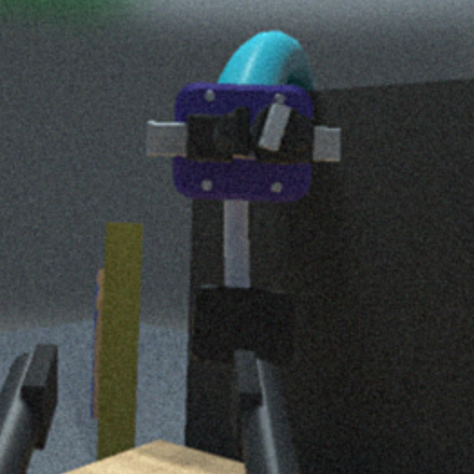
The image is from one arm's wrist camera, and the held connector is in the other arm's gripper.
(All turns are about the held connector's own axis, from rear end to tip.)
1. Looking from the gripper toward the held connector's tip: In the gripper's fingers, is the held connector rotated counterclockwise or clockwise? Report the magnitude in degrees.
counterclockwise, 16°
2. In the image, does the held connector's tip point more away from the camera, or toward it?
toward
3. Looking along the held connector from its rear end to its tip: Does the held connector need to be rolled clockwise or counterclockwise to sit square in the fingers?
clockwise
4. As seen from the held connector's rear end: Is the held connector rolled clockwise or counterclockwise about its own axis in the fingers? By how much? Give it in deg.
counterclockwise, 16°
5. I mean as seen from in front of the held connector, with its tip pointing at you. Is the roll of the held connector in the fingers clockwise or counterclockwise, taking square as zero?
clockwise
